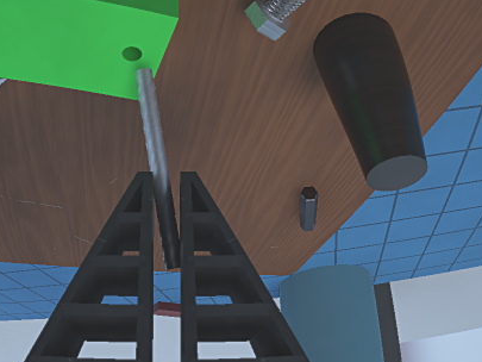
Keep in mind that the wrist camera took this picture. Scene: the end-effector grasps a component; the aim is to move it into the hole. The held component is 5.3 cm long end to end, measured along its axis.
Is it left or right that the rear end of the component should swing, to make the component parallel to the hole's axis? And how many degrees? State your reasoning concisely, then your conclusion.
Tip at (143, 71)
50 mm back along its center line: (173, 258)
If it were straight, that would be at (137, 243)
The difference has a component of 41.4 px right
At about 4.34 px/mm, that's 41.4 / 4.34 = 9.5 mm
Its rear end leans asin(9.5 / 50) = 11° that way, so its tip points left
Answer: 11° left
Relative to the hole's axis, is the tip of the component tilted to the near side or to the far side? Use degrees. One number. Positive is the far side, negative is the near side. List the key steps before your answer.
If it were straight, the component would be seen about 44° from end-on
It's seen about 68° from end-on
Its rear end leans 68 - 44 = 24° to the far side, so its tip points to the near side
Answer: -24
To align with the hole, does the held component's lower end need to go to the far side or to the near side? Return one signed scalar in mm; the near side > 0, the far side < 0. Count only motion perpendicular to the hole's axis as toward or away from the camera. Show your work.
Tip at (143, 71), hole at (132, 54)
Gap along the axis ≈ 2.2 mm
Pushed straight in, it lands at (143, 65)
Its miss has a component of 11.3 px to the far side
Scale that way ≈ 2.69 px/mm
Offset = 11.3 / 2.69 = 4.2 mm
Answer: +4.2
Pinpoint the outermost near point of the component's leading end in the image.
(144, 68)
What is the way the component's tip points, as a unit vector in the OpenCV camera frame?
[-0.16, -0.99, 0.07]
